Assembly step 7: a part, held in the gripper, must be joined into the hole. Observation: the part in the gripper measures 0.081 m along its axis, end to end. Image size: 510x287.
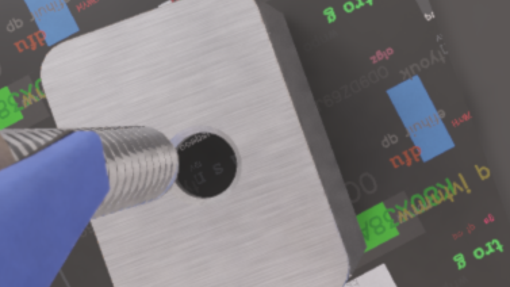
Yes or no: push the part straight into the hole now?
No. Shift the part 3.4 mm down in the image and 2.7 mm toward the camera. Then guide it straight in.
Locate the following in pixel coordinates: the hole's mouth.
[201, 165]
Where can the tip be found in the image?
[141, 164]
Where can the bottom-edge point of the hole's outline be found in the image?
[207, 199]
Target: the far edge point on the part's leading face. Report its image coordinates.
[106, 170]
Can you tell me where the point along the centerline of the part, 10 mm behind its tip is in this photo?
[121, 167]
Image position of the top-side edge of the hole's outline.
[195, 132]
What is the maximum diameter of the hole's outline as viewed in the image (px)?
68 px
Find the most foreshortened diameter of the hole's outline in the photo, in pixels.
67 px
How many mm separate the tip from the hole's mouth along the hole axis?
30.7 mm
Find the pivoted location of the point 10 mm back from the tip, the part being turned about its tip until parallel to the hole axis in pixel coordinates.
[121, 167]
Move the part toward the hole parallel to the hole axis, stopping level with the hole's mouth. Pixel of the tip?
[190, 156]
